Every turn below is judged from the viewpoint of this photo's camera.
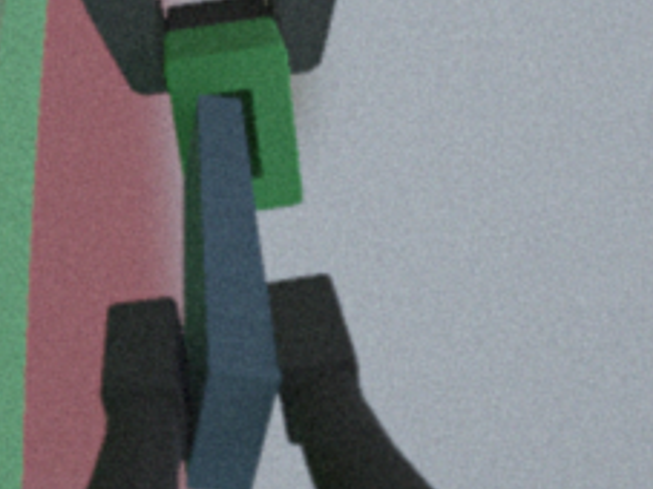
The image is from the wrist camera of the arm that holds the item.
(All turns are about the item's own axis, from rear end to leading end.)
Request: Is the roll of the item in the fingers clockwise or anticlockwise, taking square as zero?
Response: Clockwise
